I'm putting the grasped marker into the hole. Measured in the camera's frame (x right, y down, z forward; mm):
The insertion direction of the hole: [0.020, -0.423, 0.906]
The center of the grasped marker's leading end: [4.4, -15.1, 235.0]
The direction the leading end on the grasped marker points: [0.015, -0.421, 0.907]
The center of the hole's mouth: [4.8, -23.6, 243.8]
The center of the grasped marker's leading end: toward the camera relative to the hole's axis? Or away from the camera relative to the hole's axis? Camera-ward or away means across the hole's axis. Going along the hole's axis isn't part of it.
Away
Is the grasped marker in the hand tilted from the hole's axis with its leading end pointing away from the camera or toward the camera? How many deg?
Away, 0.1 deg
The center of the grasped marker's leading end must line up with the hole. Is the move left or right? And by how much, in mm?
Right, 0.1 mm
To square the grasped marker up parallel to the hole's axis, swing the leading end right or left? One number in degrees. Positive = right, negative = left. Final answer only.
0.3
